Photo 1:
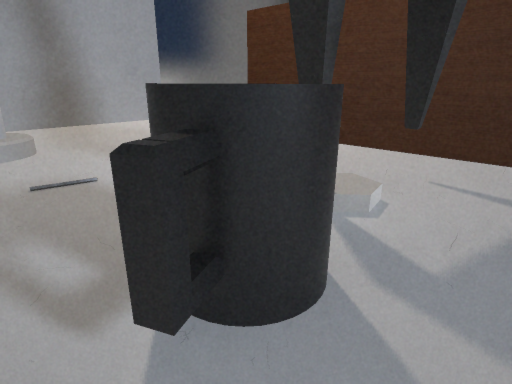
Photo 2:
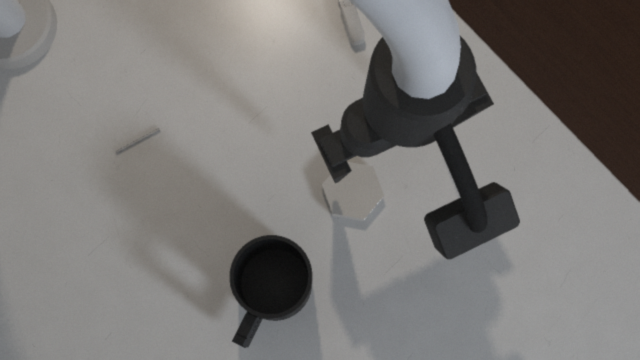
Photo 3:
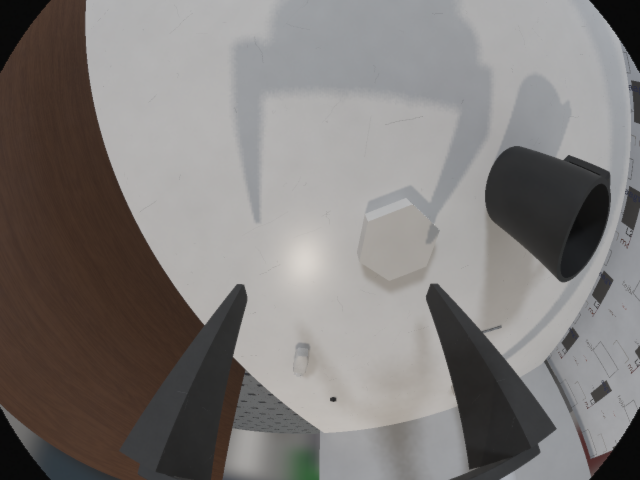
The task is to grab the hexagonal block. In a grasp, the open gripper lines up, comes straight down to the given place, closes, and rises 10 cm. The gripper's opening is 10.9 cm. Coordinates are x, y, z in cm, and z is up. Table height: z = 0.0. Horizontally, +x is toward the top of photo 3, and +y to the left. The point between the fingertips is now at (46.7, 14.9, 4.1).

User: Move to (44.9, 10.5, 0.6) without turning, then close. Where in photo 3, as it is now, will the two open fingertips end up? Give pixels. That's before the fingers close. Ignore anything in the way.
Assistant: (320, 278) and (452, 274)

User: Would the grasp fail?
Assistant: Yes

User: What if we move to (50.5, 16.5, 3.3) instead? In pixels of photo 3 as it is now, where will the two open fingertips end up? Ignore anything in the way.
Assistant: (211, 225) and (413, 226)
